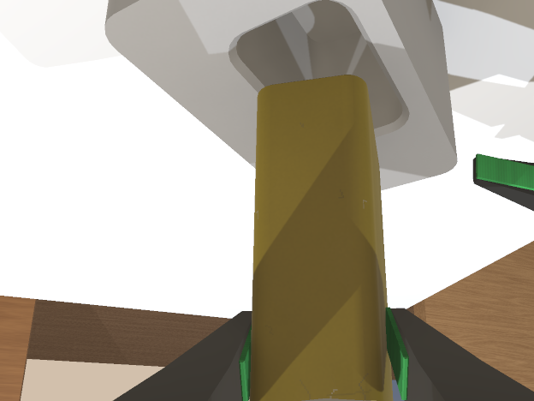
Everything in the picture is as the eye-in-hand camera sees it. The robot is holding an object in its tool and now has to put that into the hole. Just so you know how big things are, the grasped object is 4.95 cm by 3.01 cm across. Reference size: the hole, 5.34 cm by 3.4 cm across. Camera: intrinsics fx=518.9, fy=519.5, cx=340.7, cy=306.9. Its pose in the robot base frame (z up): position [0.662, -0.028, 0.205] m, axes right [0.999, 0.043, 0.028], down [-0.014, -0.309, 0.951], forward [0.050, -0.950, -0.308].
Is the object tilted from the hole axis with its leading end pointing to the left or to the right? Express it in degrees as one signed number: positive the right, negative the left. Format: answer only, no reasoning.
0.0

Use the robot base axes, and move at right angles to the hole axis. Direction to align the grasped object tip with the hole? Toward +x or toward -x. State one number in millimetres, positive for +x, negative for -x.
+0.6

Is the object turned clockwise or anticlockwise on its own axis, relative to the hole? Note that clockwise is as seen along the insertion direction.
clockwise

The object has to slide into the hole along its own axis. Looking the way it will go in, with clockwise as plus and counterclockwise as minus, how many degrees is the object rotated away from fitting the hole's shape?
+17.2°

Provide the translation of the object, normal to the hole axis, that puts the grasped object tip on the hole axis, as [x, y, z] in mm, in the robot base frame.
[0.6, 6.8, 0.0]

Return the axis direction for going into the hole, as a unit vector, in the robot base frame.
[0.00, 0.00, -1.00]

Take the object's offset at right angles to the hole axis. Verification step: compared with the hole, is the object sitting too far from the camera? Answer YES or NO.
YES

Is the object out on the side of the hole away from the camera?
Yes

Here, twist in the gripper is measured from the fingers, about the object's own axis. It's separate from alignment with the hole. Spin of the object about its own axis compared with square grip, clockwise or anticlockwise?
anticlockwise

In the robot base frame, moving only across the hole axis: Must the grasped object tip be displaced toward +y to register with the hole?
yes

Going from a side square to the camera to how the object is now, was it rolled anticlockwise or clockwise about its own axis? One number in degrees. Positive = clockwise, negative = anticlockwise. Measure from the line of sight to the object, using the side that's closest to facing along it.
-9.7
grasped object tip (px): (325, 135)
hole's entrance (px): (326, 89)
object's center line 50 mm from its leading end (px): (328, 289)
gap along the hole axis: 11.3 mm
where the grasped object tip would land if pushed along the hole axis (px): (324, 104)
